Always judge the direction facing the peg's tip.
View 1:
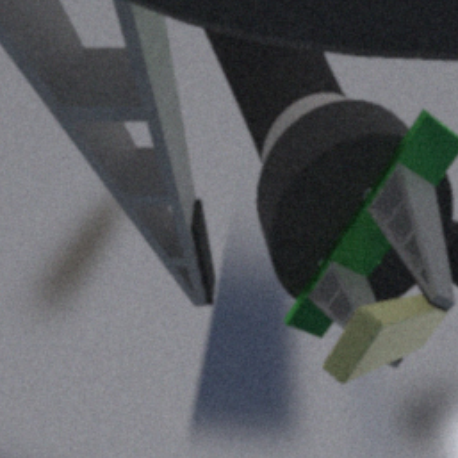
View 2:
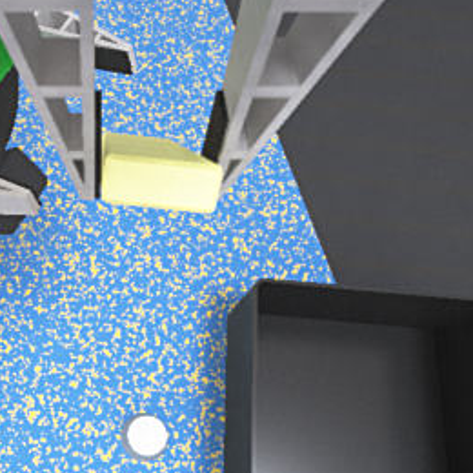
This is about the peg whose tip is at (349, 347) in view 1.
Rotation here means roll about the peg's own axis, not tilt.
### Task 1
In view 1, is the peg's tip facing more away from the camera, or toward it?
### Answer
toward
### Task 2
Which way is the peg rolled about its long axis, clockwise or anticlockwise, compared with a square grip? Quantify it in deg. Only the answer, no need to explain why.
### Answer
anticlockwise, 6°
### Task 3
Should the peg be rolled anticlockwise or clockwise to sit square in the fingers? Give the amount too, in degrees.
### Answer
clockwise, 6°
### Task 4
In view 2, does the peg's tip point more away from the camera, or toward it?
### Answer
away
